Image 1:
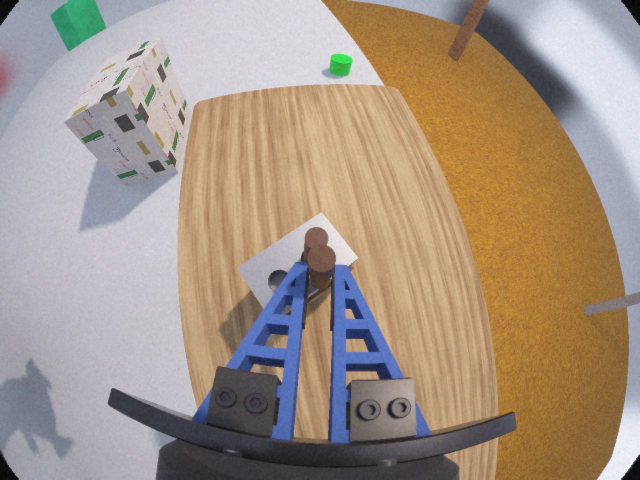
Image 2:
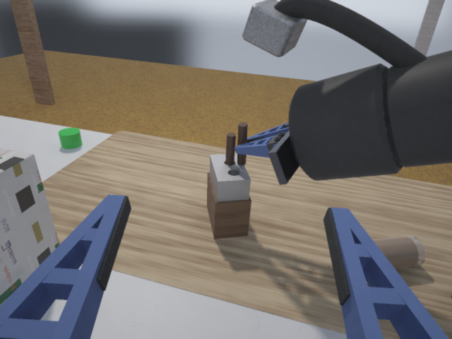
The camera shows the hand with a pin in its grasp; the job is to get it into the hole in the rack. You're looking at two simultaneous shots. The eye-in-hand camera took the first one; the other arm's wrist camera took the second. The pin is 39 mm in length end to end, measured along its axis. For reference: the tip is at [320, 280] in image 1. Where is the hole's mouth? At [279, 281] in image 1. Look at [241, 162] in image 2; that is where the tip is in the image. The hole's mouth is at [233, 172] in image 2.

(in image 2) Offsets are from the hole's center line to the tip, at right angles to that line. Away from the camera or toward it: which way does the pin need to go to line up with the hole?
toward

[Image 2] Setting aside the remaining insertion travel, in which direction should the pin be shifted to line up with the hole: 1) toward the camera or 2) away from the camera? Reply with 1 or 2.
1

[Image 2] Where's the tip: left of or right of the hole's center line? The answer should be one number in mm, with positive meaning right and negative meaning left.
6.5

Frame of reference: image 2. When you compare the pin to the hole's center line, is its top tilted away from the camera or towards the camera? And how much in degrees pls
Towards, 4°

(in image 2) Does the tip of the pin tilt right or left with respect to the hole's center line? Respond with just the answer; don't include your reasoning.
Right

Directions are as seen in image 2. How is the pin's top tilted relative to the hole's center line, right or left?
Left
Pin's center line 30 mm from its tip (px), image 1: [321, 265]
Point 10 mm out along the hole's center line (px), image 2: [234, 162]
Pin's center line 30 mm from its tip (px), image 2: [242, 133]
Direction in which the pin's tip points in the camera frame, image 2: [0.00, 0.83, 0.55]
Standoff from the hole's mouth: 1.1 mm
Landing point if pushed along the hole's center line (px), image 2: [241, 163]
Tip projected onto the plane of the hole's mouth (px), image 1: [319, 281]
